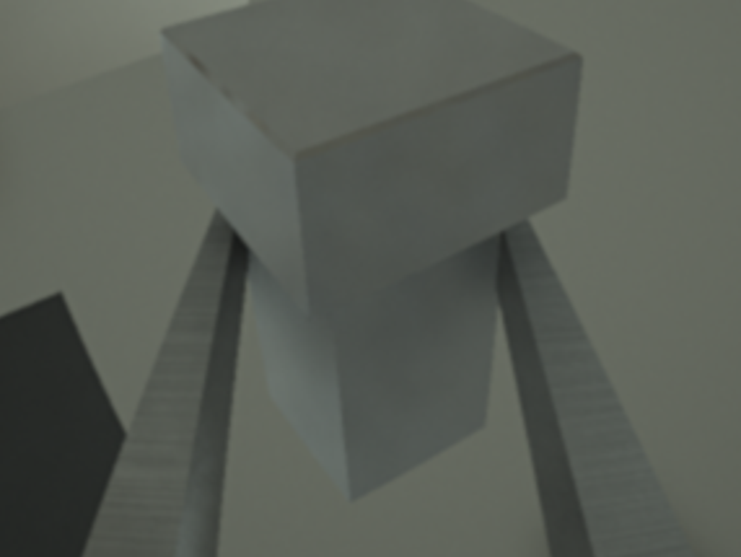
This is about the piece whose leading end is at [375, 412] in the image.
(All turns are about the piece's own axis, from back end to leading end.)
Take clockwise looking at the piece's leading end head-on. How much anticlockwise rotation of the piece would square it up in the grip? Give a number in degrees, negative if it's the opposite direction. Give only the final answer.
31
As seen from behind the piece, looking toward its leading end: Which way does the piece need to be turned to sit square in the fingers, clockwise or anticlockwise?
clockwise
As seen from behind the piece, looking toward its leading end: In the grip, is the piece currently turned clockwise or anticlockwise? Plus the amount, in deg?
anticlockwise, 31 degrees
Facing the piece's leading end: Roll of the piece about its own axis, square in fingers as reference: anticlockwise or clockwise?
clockwise
